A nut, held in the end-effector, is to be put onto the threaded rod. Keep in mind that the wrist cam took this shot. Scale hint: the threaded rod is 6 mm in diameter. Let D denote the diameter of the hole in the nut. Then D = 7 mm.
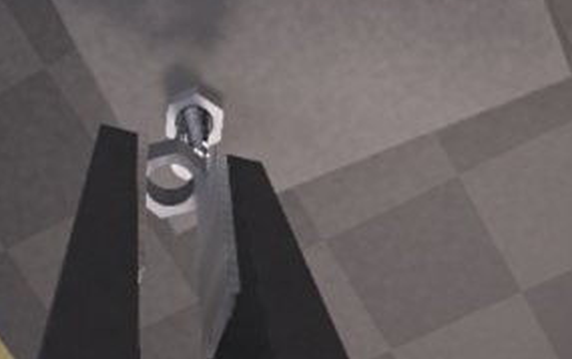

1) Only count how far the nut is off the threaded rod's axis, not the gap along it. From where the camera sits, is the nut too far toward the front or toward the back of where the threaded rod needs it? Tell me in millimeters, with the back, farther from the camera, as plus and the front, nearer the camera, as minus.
-5.0 mm
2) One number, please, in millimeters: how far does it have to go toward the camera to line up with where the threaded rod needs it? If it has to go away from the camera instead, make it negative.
-5.0 mm
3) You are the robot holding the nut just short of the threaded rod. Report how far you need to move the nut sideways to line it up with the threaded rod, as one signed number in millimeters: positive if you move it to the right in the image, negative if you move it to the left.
+2.6 mm
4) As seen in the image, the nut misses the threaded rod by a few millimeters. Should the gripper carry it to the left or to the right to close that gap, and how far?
To the right, 2.6 mm
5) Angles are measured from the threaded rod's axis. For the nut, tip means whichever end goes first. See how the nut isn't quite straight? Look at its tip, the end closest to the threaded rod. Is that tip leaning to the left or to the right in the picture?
Left
